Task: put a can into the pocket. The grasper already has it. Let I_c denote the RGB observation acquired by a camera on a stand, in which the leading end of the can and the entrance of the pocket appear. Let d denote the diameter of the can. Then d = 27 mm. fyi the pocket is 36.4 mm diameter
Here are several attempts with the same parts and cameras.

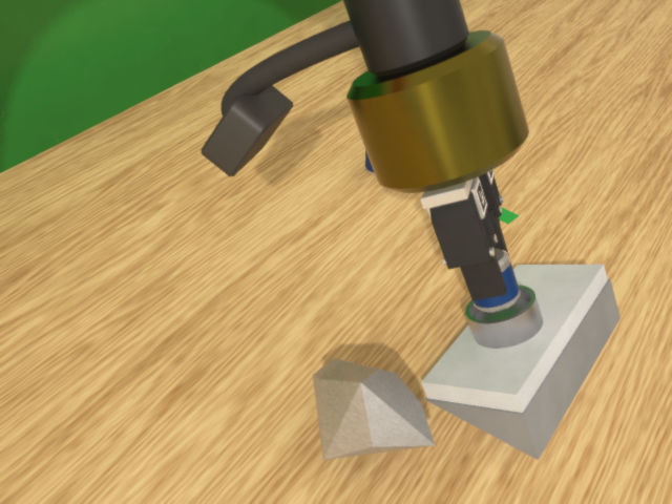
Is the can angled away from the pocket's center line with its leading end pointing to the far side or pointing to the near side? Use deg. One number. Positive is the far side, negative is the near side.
0

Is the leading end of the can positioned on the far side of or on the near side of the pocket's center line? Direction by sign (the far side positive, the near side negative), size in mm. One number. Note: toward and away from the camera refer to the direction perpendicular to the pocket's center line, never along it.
-3.3
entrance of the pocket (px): (499, 303)
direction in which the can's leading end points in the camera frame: [0.36, 0.86, 0.36]
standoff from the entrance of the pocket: 3.6 mm

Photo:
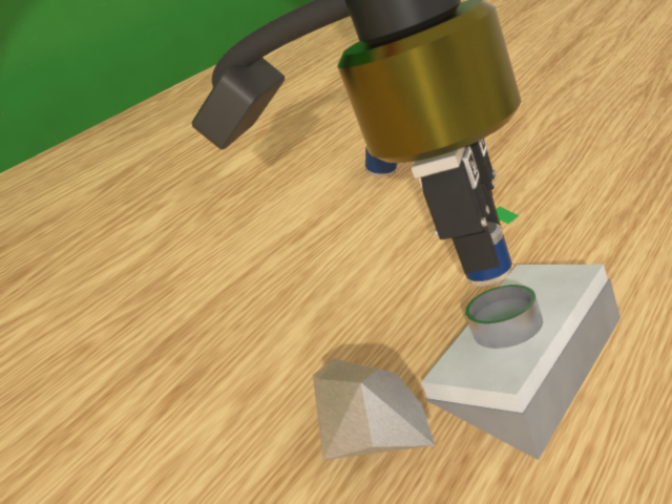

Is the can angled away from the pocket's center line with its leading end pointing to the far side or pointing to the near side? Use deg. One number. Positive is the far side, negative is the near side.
0

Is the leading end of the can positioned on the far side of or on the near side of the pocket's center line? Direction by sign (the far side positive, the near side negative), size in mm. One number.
0.0
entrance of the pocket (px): (499, 303)
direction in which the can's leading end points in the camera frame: [0.36, 0.86, 0.35]
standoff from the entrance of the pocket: 19.1 mm

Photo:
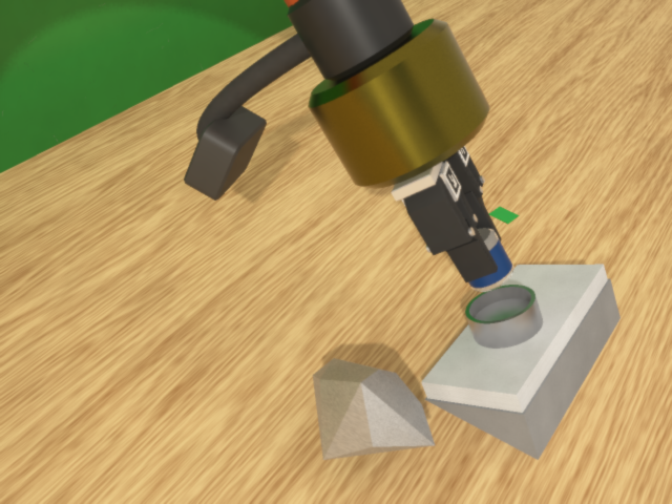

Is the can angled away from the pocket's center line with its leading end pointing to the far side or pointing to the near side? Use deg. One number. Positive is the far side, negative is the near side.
0

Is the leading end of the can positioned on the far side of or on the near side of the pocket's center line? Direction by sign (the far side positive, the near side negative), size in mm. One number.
4.4
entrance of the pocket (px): (499, 303)
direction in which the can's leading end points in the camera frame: [0.51, 0.80, 0.31]
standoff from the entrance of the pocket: 13.8 mm

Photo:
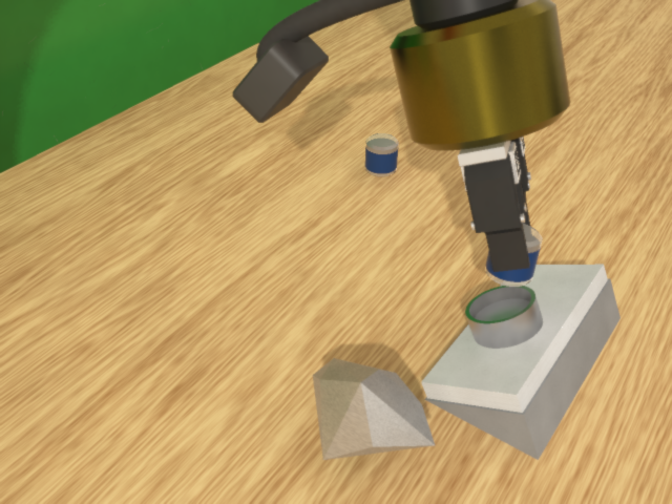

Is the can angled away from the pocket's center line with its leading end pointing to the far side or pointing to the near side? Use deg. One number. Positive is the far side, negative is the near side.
7

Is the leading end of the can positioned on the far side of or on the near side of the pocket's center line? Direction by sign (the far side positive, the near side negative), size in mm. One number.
-0.7
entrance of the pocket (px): (499, 303)
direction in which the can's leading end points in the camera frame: [-0.07, 0.86, 0.51]
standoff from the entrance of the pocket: 16.2 mm

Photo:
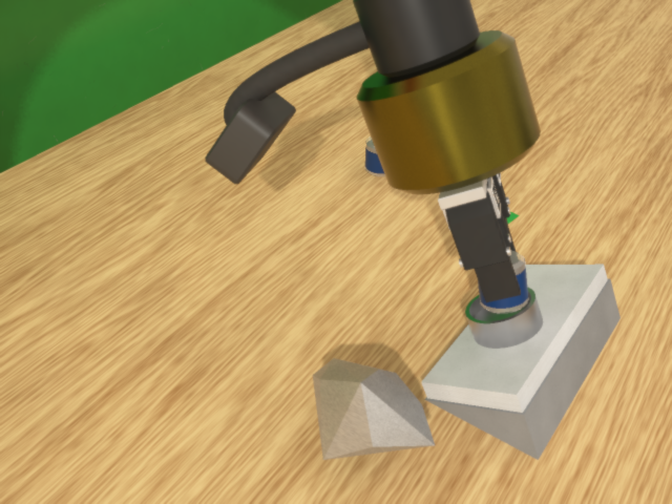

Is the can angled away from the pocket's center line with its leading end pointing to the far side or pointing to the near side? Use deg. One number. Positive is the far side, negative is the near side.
0

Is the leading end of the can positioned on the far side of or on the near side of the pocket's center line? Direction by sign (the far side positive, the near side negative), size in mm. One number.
-5.5
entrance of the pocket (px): (499, 303)
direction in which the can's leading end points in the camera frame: [0.18, 0.90, 0.39]
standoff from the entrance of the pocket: 2.2 mm

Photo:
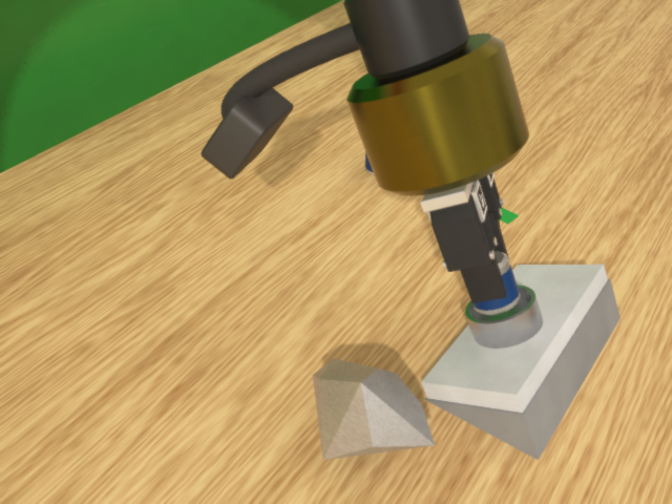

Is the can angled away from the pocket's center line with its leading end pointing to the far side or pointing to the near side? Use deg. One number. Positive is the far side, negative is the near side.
0

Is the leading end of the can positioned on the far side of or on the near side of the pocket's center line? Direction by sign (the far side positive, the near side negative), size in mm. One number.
-3.7
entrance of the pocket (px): (499, 303)
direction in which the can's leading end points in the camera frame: [0.35, 0.86, 0.36]
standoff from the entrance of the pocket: 2.3 mm

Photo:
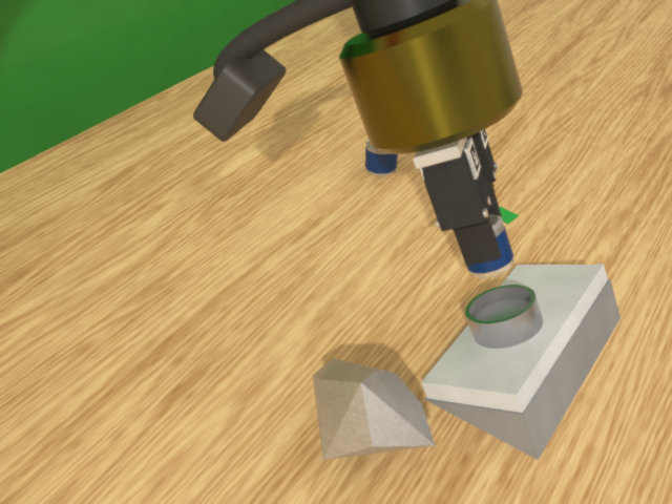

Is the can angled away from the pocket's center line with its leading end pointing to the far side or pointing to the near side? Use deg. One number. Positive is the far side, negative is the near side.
0

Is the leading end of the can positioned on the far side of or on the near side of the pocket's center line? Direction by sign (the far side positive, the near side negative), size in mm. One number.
1.8
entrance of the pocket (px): (499, 303)
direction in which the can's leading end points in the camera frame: [0.36, 0.86, 0.36]
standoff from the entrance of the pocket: 22.8 mm

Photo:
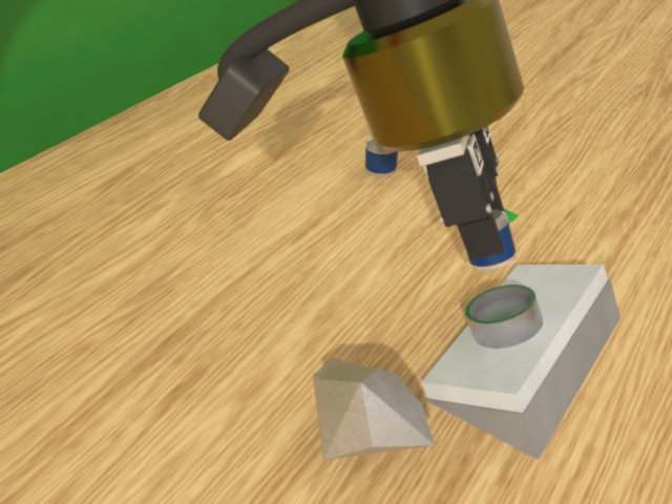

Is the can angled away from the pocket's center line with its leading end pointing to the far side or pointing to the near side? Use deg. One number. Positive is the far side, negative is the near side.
-3

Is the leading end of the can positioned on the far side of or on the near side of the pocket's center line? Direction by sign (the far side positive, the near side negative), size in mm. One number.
7.3
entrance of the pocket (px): (499, 303)
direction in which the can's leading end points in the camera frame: [0.32, 0.89, 0.32]
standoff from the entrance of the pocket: 22.7 mm
